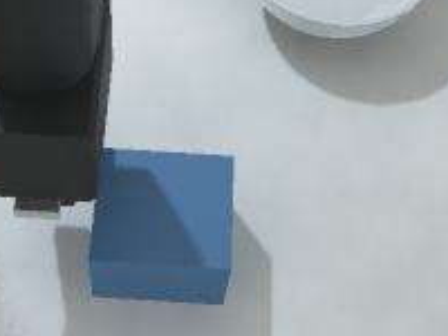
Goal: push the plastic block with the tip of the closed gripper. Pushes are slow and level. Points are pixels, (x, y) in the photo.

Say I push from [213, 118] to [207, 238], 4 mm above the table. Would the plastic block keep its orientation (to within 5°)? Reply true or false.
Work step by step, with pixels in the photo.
In the photo, it goes mostly down.
The center of mass is at [162, 227]. Projected to the push's height, it's at [161, 242].
The push's line passes right of the center of mass.
Pushing down, right of the center of mass, turns it clockwise.
Answer: false
